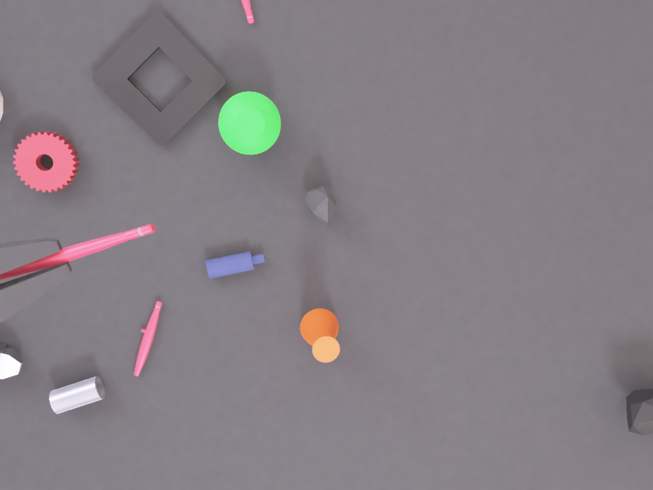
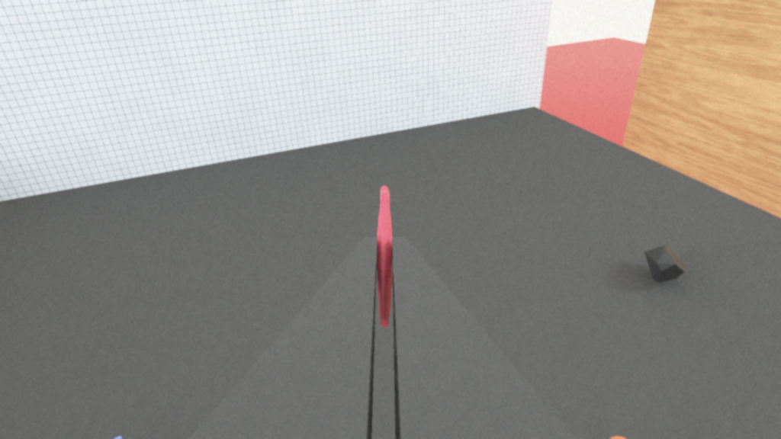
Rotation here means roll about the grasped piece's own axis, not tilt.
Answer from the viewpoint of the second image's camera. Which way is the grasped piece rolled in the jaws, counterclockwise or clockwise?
counterclockwise
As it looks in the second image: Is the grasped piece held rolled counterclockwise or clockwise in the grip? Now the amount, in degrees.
counterclockwise, 17°
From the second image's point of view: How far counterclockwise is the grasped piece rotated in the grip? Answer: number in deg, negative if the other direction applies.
17
